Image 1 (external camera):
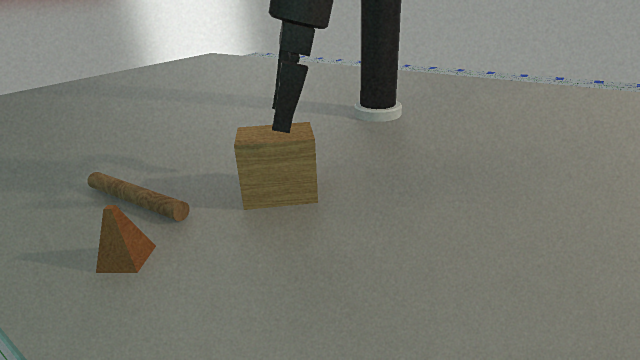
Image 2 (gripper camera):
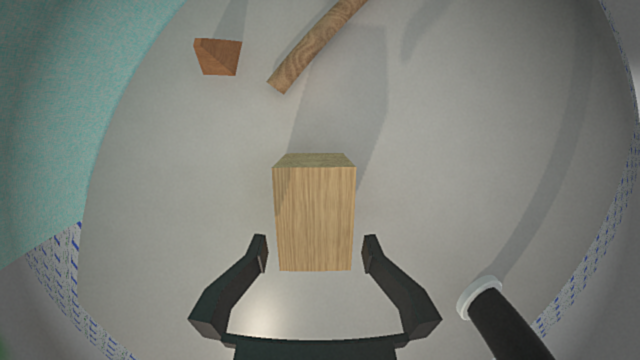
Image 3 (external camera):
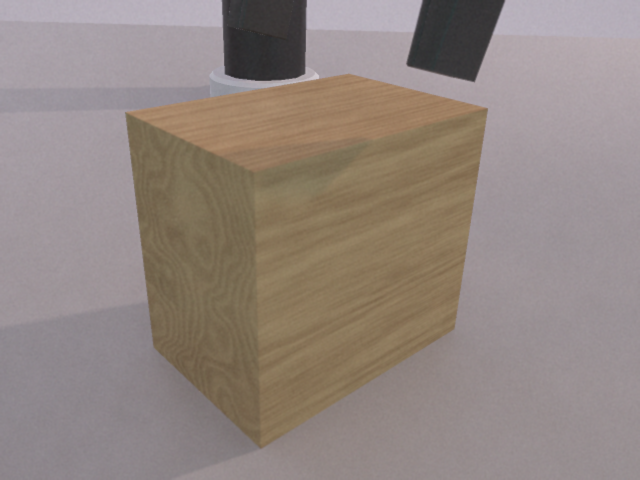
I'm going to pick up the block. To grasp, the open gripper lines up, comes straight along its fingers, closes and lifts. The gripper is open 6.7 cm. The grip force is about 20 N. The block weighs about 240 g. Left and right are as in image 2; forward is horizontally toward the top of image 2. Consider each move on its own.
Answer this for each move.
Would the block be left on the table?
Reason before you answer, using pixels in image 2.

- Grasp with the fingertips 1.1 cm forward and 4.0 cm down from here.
Open fingertips: (275, 209) and (354, 209)
Their height above the table: 5.6 cm
Way in: clear.
The fingers overlap it by 2.7 cm from their tips.
Width at the pads: 5.8 cm
Once gripped, the pads press on it head-on.
Weight: about 240 g
Center of mass: (314, 206)
The pads can hold that.
Answer: No.

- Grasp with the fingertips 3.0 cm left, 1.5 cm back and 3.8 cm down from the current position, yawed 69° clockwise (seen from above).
Open fingertips: (264, 203) and (295, 266)
Their height above the table: 5.7 cm
Way in: clear.
The fingers overlap it by 2.3 cm from their tips.
They meet a corner or a slope.
That's too steep for friction to hold.
Answer: Yes.

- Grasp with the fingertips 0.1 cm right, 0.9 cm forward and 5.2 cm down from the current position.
Open fingertips: (278, 206) and (353, 206)
Their height above the table: 4.3 cm
Way in: clear.
The fingers overlap it by 4.0 cm from their tips.
Width at the pads: 5.8 cm
Once gripped, the pads press on it head-on.
Weight: about 240 g
Center of mass: (314, 206)
The pads can hold that.
Answer: No.

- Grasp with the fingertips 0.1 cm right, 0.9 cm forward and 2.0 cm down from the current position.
Open fingertips: (272, 220) and (360, 220)
Their height above the table: 7.6 cm
Way in: clear.
The fingers overlap it by 0.7 cm from their tips.
Width at the pads: 5.8 cm
Once gripped, the pads press on it head-on.
Weight: about 240 g
Center of mass: (314, 206)
The pads can hold that.
Answer: No.

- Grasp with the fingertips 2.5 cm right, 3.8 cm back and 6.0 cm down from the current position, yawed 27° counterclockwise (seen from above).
Open fingertips: (310, 259) and (370, 233)
Their height above the table: 3.6 cm
Way in: clear.
The fingers overlap it by 3.2 cm from their tips.
They meet a corner or a slope.
That's too steep for friction to hold.
Answer: Yes.
